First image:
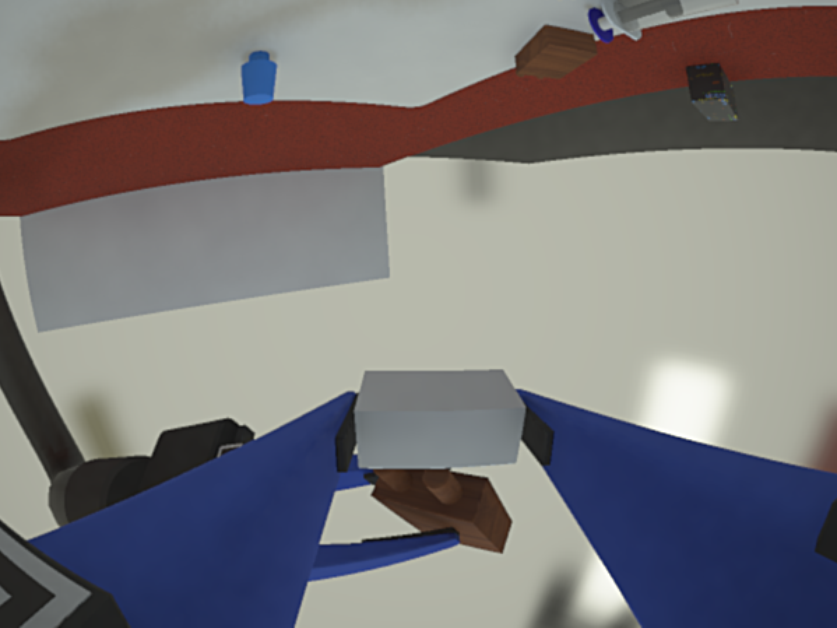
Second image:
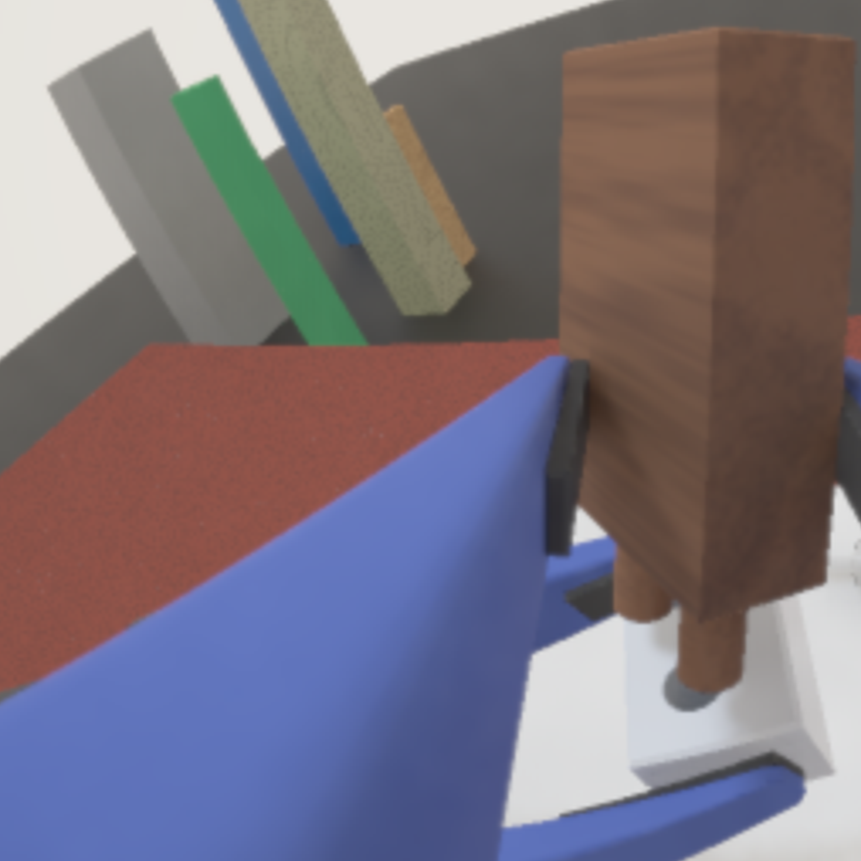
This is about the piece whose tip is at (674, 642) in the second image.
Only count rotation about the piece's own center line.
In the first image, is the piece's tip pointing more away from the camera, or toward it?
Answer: toward
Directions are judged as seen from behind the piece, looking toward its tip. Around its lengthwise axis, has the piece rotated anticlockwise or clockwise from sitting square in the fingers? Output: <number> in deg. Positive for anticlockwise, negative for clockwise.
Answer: 25.9
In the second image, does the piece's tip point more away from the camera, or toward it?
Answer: away
